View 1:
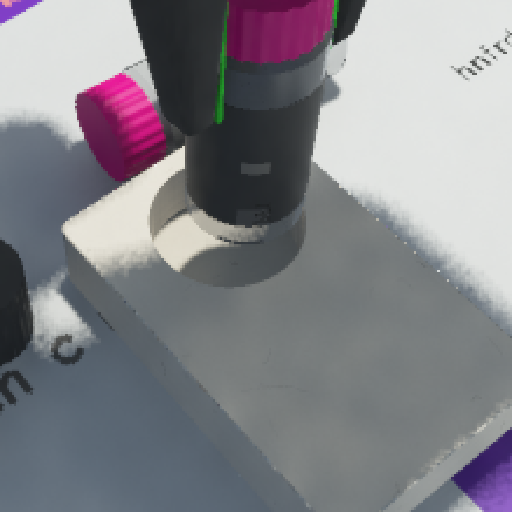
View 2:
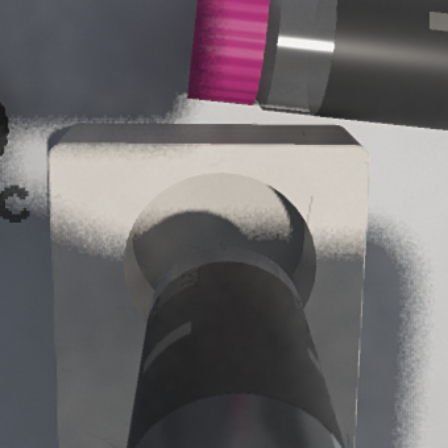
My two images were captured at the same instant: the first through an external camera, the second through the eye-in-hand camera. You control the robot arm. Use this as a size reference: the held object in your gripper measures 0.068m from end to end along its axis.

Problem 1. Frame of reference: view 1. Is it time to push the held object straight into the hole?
Yes. It's lined up and straight, so slide it straight in.
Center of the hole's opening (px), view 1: (227, 220)
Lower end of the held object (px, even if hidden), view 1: (243, 200)
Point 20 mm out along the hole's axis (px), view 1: (230, 165)
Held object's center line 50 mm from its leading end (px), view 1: (258, 38)
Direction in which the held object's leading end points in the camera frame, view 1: [0.06, 0.58, 0.81]
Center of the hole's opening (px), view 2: (220, 266)
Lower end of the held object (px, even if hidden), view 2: (225, 313)
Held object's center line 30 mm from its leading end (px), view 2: (232, 417)
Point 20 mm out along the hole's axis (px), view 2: (223, 313)
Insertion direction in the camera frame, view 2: [0.00, -0.19, 0.98]
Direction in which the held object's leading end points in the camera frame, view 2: [0.00, -0.20, 0.98]
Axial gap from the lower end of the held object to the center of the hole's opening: 11 mm
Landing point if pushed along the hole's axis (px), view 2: (223, 286)
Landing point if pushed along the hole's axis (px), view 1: (241, 230)
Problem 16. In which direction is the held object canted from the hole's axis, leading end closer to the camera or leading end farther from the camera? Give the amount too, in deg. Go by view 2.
Closer, 1 degree
